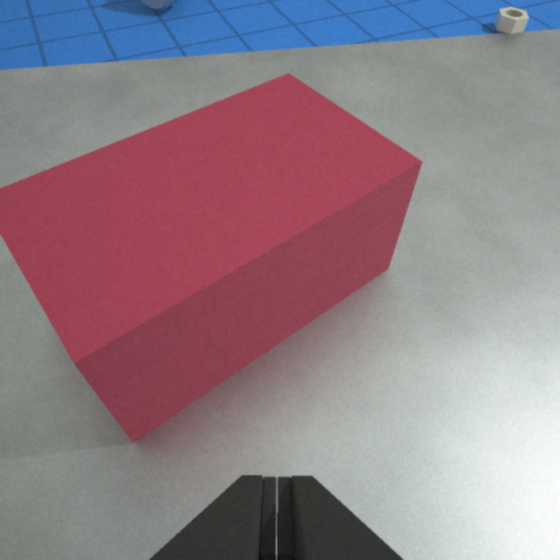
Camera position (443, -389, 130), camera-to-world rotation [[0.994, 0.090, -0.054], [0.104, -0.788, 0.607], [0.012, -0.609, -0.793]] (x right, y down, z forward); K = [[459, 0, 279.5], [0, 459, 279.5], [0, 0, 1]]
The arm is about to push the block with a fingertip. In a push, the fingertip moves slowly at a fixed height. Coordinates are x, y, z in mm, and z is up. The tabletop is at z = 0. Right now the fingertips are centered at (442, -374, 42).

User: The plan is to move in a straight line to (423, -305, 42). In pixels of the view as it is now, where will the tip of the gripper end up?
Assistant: (233, 227)

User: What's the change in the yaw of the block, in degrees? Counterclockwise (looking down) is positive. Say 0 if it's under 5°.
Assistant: 0

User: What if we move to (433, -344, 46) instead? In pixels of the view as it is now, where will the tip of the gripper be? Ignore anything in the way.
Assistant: (249, 352)

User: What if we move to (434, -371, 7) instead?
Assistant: (245, 535)
